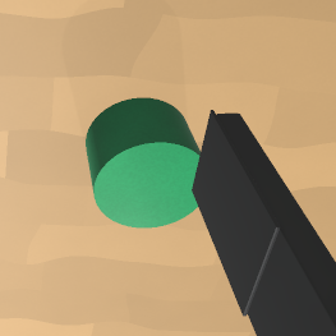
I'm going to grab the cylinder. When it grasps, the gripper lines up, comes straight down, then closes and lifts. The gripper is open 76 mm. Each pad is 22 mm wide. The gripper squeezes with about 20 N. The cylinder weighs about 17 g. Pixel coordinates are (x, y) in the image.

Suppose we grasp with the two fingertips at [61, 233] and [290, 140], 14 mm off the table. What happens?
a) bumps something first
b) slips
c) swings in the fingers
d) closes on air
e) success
e
